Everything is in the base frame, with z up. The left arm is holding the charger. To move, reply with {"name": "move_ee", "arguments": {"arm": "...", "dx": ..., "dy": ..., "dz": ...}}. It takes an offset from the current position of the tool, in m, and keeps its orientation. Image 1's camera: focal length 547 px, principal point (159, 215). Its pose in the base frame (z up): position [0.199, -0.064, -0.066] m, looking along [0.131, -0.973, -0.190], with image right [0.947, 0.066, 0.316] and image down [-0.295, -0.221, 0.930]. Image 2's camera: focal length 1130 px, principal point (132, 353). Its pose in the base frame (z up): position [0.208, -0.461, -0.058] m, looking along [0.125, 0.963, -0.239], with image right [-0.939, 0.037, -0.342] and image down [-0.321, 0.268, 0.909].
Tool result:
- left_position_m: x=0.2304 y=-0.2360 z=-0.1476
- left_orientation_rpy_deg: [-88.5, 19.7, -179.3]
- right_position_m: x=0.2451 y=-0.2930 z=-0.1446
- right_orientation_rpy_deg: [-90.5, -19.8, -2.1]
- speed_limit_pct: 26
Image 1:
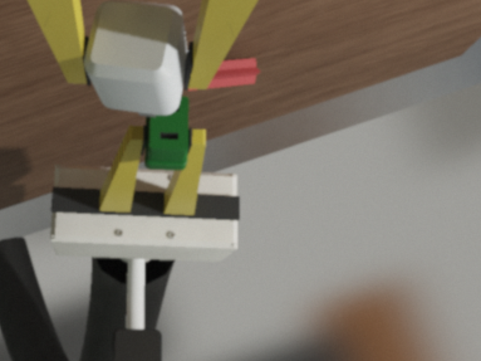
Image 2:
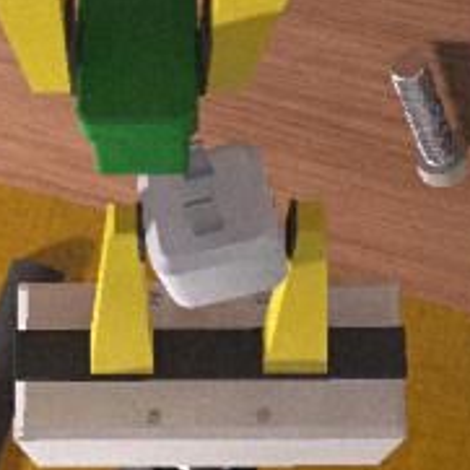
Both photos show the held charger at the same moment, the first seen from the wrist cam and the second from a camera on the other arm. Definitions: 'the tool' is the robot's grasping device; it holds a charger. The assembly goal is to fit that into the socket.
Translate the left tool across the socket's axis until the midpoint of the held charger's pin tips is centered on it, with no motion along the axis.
{"name": "move_ee", "arguments": {"arm": "left", "dx": 0.0087, "dy": 0.0001, "dz": 0.0013}}
